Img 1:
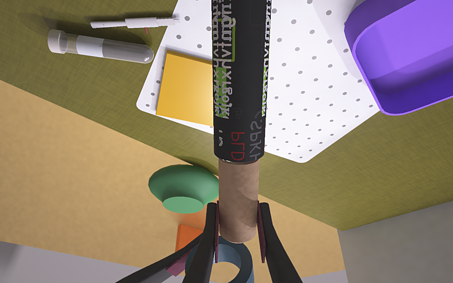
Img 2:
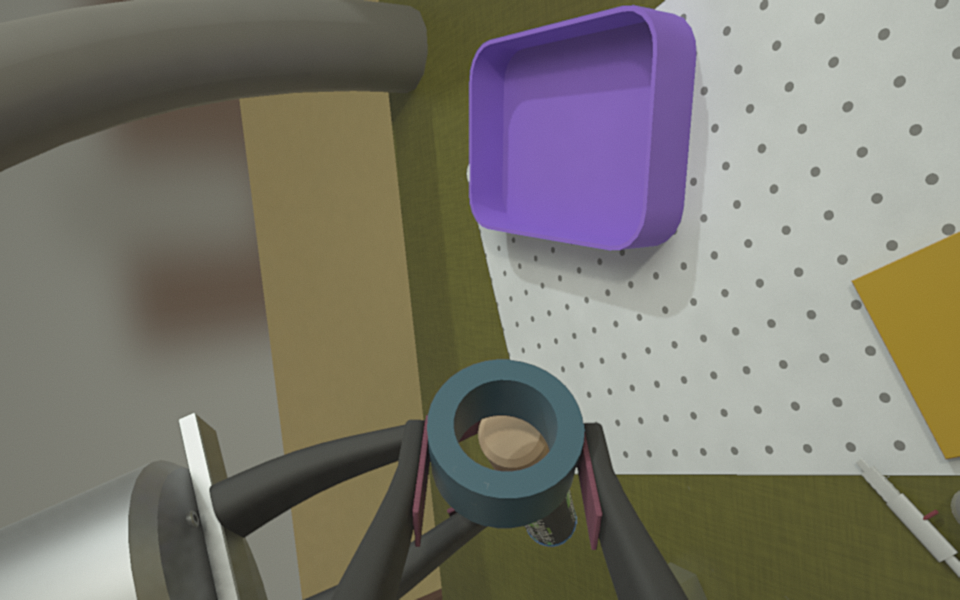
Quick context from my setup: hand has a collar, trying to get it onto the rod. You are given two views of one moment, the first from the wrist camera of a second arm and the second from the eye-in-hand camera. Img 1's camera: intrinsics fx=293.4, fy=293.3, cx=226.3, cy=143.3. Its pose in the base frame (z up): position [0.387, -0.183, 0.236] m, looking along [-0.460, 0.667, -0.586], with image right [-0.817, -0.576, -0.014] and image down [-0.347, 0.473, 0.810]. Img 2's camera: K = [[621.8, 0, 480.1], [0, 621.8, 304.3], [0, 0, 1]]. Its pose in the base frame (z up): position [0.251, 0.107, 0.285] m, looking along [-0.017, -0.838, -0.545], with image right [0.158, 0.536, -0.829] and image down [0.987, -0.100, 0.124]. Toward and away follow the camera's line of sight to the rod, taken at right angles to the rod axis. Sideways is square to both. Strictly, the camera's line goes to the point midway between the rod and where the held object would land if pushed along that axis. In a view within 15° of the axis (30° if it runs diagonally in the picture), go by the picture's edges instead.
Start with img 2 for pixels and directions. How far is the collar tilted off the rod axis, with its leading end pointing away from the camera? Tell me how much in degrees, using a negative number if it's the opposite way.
-7

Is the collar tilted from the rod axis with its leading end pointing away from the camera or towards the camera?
Towards

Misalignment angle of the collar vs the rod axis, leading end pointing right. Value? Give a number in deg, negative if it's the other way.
-14

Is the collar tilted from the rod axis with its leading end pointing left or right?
Left

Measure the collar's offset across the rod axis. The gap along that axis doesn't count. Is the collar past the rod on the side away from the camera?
No

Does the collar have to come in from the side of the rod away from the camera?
No
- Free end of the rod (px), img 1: [237, 233]
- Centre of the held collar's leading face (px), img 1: [218, 263]
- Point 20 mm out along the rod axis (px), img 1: [237, 261]
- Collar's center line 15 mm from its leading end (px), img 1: [221, 277]
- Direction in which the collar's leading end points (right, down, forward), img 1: [-0.11, -0.81, -0.57]
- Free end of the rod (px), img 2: [511, 430]
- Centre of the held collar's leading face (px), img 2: [502, 457]
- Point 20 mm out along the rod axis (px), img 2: [502, 408]
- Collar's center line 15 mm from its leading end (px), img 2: [505, 429]
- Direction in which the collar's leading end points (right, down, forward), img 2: [-0.01, 0.66, 0.76]
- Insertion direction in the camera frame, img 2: [0.18, 0.48, 0.86]
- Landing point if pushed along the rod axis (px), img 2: [510, 472]
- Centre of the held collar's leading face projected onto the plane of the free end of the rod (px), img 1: [218, 240]

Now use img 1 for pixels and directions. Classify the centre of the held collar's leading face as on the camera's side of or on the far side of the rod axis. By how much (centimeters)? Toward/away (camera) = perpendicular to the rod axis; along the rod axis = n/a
Camera's side, 0.60 cm

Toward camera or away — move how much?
6.0 mm away from the camera.
